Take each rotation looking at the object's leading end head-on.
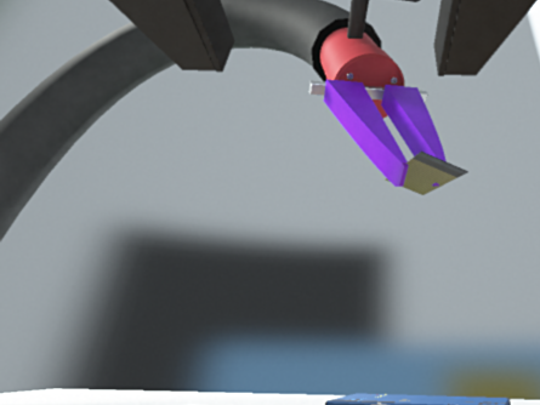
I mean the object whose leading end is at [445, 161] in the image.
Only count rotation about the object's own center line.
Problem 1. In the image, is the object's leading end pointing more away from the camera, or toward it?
Toward

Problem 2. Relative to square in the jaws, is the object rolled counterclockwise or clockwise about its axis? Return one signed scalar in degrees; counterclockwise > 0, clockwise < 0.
-22
